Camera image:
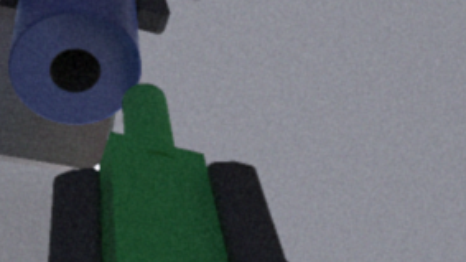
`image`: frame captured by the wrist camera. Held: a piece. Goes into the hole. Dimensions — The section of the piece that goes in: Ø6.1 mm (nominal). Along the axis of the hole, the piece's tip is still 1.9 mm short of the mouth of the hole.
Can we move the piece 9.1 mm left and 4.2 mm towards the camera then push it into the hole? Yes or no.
No. Swing the piece's rear end 5° away from the camera, pivoting on its leading end. Then make that move, and slide it straight in.

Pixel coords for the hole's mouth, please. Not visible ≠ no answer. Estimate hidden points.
[75, 70]

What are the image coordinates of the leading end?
[144, 102]

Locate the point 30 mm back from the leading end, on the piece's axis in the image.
[161, 238]

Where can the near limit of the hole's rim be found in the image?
[73, 49]

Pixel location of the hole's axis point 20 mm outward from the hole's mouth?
[72, 160]

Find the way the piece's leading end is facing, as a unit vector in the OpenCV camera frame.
[-0.04, -0.48, 0.88]

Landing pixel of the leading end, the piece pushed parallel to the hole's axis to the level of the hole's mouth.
[143, 94]

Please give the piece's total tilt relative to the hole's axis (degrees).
5°
